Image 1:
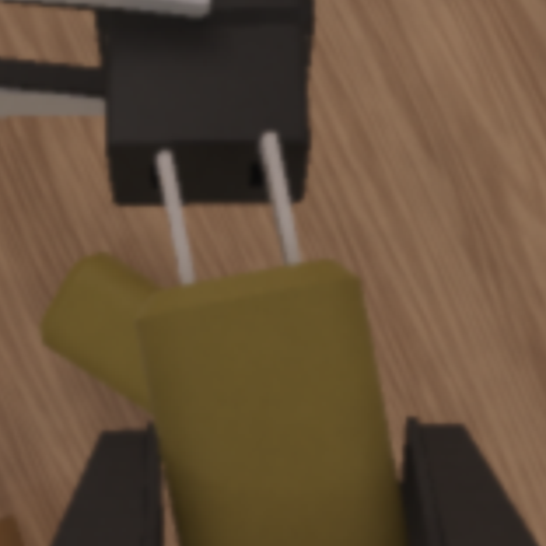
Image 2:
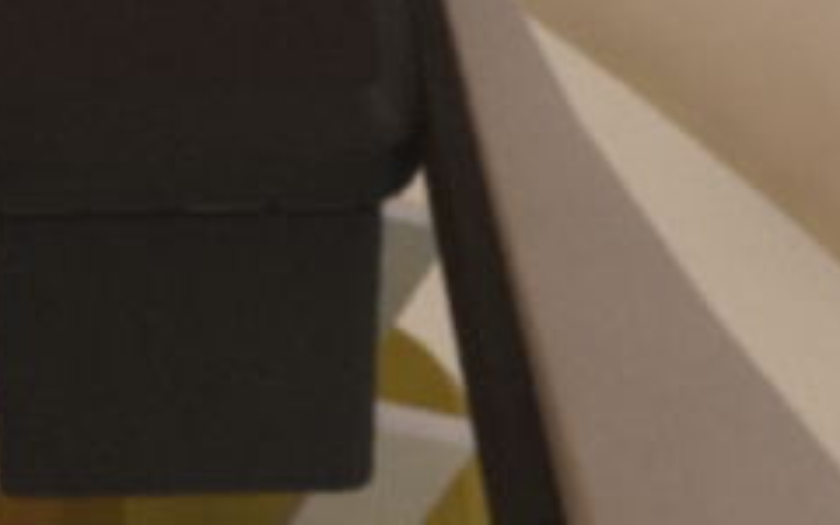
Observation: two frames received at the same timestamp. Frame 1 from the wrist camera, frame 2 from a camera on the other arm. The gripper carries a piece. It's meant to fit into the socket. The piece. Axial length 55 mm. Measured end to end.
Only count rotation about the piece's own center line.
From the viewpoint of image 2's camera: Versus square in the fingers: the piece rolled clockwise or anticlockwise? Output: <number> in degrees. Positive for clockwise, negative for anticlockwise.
-1.7
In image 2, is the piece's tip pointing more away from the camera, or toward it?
toward
